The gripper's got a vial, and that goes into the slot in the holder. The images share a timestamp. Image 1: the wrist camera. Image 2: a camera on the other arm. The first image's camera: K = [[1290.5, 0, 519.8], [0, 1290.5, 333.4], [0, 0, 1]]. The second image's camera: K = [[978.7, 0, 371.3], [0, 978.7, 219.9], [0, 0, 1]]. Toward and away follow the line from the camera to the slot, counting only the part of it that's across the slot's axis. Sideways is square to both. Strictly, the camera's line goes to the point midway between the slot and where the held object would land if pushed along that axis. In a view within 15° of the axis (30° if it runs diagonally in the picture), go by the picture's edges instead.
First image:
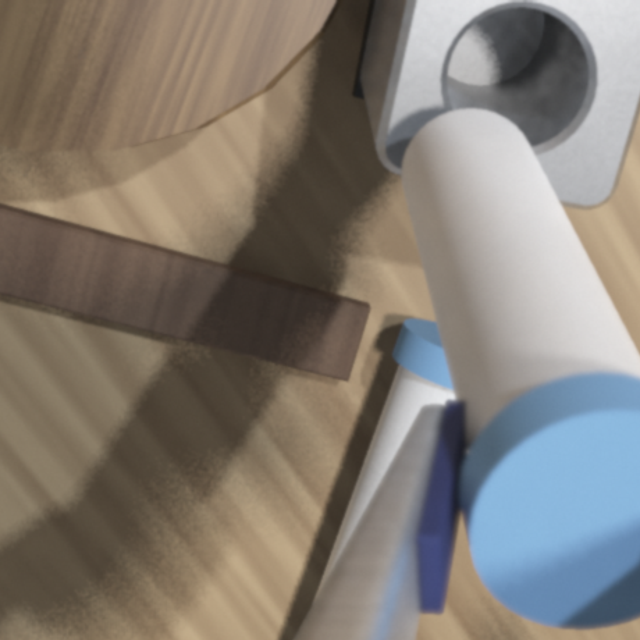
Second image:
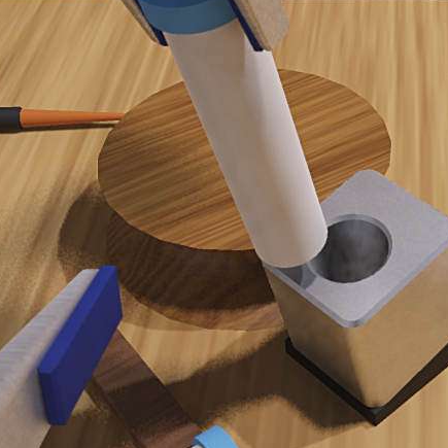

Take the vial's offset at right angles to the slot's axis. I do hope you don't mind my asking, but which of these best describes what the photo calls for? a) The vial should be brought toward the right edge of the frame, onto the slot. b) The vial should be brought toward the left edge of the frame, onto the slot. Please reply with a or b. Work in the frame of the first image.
a

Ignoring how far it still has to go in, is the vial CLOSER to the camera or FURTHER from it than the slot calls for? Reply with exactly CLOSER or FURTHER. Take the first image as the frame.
FURTHER

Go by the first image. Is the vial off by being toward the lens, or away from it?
Away from the lens, 4.8 mm.

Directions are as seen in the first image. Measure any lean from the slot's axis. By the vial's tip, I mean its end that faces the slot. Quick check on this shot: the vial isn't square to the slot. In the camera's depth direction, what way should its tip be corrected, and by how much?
Away from the camera, 2°
